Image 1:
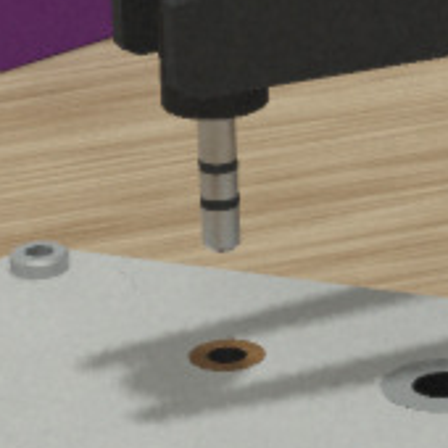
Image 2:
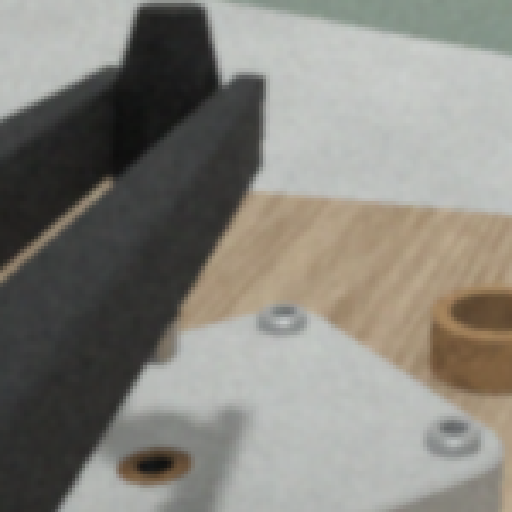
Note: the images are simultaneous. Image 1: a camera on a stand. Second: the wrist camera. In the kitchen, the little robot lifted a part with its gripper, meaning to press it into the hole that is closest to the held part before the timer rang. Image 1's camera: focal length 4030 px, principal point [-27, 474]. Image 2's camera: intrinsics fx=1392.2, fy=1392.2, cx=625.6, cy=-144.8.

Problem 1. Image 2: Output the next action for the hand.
It's lined up and straight, so slide it straight in.
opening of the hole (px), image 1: [227, 355]
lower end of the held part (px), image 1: [221, 247]
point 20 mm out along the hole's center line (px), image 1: [217, 150]
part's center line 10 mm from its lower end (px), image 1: [217, 143]
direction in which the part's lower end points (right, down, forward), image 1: [0.07, 0.90, 0.43]
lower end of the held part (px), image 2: [159, 359]
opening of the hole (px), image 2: [155, 466]
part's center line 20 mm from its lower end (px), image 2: [166, 155]
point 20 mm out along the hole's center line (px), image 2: [162, 264]
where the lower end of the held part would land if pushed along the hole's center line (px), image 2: [155, 466]
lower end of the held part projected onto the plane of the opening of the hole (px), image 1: [227, 355]
